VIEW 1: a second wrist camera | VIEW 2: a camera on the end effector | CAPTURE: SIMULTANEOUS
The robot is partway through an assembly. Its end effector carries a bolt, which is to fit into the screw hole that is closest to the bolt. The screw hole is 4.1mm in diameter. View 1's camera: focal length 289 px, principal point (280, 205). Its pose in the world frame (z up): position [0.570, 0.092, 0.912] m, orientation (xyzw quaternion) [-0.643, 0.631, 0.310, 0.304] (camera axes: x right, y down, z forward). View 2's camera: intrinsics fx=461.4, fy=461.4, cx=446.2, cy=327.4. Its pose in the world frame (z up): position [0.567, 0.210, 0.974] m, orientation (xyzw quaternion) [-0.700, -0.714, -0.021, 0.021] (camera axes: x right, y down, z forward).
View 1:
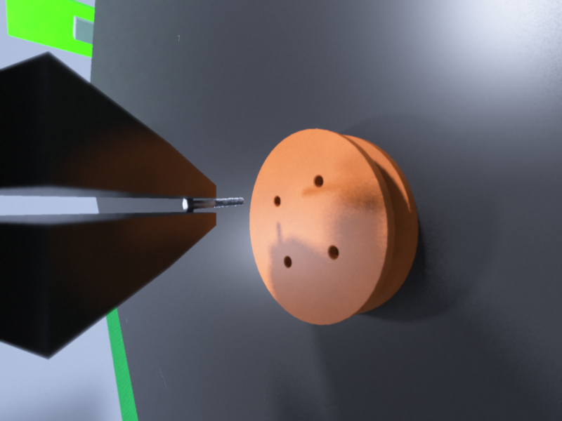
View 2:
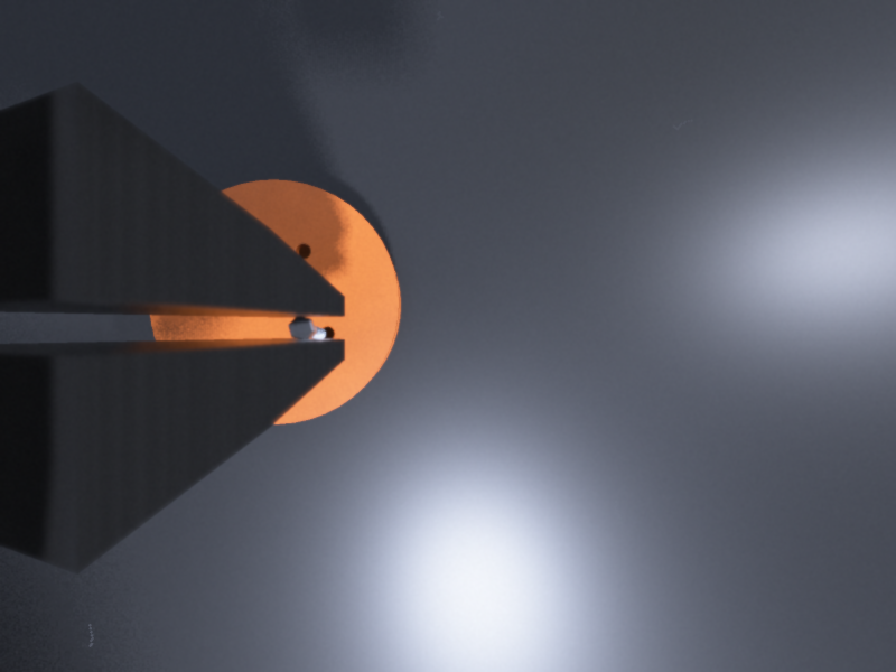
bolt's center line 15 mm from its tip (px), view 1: (203, 204)
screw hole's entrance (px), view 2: (326, 333)
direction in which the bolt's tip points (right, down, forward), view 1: [0.80, -0.07, 0.60]
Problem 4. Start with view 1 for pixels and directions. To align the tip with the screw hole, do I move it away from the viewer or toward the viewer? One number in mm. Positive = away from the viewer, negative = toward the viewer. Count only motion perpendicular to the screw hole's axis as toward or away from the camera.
-1.4
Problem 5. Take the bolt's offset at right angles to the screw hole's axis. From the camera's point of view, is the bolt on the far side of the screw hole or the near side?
The far side
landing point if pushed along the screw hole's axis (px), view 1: (274, 201)
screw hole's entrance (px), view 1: (277, 201)
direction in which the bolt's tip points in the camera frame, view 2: [-0.09, 0.07, 0.99]
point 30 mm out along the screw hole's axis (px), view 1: (207, 200)
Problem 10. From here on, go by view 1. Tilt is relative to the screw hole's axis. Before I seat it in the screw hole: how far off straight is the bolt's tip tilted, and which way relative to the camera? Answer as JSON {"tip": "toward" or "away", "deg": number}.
{"tip": "toward", "deg": 2}
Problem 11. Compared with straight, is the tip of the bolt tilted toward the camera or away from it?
The tip is tilted 2° toward the camera.
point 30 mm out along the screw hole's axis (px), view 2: (299, 335)
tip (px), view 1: (242, 201)
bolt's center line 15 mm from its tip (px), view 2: (307, 329)
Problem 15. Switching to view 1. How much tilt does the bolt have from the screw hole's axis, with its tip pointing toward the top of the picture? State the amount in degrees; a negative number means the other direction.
4
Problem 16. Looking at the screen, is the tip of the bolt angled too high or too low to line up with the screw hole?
Too high
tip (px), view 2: (320, 333)
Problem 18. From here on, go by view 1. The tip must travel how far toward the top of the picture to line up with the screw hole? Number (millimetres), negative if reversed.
0.1
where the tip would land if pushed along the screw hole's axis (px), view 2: (331, 333)
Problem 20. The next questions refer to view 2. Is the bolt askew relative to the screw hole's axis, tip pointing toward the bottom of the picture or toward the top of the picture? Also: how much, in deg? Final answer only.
down, 4 degrees
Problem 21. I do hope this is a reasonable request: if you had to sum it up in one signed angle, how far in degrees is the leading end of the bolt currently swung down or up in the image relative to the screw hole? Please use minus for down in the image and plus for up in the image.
-4°
